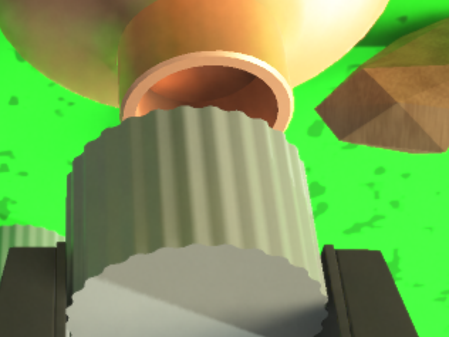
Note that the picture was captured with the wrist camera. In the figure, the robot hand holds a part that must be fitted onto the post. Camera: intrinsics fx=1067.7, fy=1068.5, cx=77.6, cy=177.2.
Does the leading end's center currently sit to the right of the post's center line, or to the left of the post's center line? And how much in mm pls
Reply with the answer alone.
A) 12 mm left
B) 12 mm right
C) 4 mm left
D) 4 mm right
C

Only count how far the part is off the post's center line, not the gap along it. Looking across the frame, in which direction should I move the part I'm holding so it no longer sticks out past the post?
To the right.

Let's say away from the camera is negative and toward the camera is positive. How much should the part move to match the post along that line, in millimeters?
-3 mm

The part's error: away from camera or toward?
Toward the camera.

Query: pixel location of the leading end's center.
[184, 187]

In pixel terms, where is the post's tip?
[206, 116]

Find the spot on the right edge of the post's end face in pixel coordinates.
[290, 107]

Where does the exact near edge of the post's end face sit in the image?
[201, 56]

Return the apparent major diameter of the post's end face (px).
168 px

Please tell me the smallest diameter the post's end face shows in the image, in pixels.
112 px

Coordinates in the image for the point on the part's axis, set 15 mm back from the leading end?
[192, 287]

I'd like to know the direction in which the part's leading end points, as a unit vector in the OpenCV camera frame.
[0.00, -0.77, 0.63]

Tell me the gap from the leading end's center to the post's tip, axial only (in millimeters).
14 mm

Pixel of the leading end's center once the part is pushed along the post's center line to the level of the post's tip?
[177, 105]

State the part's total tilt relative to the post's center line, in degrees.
0°
